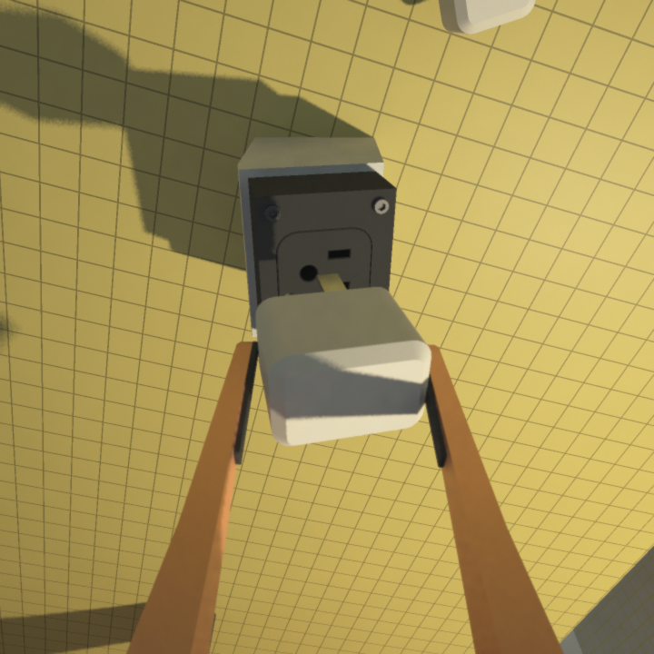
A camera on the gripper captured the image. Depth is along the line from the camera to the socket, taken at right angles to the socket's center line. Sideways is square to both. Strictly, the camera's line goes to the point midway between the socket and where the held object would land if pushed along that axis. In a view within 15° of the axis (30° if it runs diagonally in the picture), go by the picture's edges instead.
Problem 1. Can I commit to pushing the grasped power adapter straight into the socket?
Not yet. Move the grasped power adapter 7.8 mm right and 9.0 mm farther from the camera. Then guide it straight in.
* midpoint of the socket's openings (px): (324, 272)
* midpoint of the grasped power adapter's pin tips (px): (310, 296)
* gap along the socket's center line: 27.3 mm
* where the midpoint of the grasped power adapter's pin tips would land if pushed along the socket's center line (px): (295, 260)
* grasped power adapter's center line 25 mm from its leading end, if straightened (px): (328, 340)
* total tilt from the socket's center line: 0 deg
